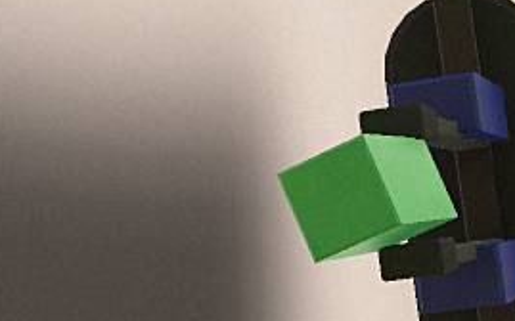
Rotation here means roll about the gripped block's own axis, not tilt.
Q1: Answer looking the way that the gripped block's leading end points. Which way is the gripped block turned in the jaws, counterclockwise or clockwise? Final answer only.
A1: Clockwise
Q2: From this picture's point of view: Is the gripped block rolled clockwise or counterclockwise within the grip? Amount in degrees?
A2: 16° counterclockwise
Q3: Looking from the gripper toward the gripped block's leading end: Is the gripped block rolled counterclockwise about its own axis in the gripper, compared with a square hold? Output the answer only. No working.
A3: No
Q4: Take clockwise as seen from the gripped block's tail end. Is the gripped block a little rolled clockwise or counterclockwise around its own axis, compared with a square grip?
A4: Clockwise
